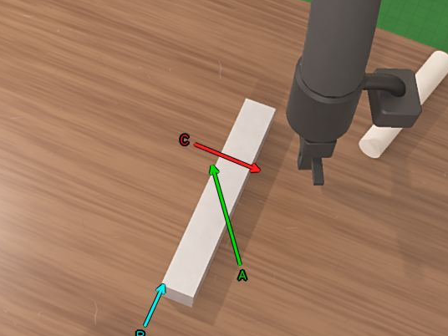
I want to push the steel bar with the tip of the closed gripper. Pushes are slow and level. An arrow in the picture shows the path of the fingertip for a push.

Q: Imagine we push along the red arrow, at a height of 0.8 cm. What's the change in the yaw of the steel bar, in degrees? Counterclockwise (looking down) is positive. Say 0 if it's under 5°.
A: -23
